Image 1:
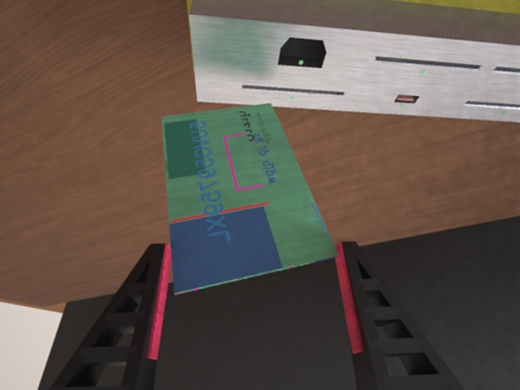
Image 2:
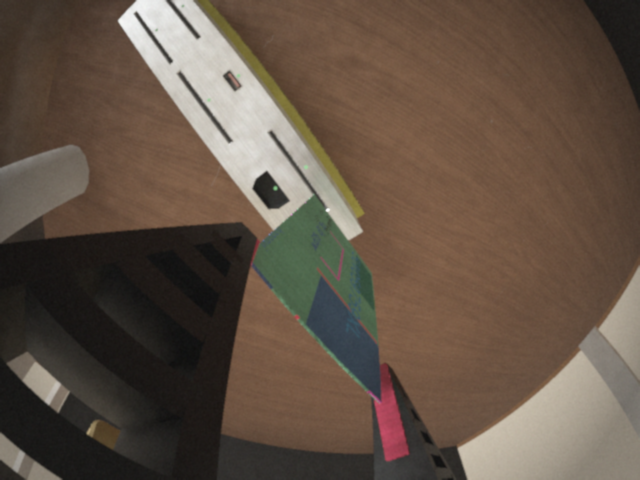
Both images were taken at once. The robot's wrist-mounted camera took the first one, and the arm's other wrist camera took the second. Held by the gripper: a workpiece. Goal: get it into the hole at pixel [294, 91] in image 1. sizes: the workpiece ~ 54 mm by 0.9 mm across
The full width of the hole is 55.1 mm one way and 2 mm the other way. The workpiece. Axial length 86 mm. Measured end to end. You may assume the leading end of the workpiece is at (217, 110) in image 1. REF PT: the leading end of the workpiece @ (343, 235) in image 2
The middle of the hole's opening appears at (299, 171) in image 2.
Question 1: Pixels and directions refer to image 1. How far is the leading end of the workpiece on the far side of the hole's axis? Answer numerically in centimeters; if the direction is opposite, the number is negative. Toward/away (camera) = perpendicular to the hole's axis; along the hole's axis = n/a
-0.3
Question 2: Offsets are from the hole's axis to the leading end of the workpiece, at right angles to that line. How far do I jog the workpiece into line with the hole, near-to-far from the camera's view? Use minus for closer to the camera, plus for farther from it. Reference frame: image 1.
+3 mm
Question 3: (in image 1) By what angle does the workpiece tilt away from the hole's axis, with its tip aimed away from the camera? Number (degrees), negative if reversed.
2
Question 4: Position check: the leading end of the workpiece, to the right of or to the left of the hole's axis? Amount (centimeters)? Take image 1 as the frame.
3.9 cm left
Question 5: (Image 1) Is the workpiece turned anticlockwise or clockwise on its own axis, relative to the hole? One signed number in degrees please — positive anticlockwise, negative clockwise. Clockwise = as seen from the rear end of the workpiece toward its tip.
4
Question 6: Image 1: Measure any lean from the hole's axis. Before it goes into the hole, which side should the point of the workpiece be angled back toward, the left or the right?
It should be angled back toward the right.
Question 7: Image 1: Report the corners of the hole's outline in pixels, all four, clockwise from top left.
(243, 85), (343, 93), (342, 96), (243, 89)
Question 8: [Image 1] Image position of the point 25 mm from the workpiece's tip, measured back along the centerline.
(226, 144)
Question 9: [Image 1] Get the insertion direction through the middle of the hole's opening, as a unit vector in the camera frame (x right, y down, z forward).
[-0.03, -0.83, 0.55]
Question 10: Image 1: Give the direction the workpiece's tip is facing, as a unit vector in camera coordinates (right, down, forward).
[-0.24, -0.78, 0.57]
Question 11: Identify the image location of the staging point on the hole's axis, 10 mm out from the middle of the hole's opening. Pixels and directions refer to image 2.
(298, 175)
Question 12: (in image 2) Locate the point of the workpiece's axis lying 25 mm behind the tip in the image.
(341, 252)
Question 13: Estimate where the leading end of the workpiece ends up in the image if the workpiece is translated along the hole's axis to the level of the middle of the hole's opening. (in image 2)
(340, 223)
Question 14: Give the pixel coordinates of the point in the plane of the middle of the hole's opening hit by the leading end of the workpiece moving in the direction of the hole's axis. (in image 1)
(219, 89)
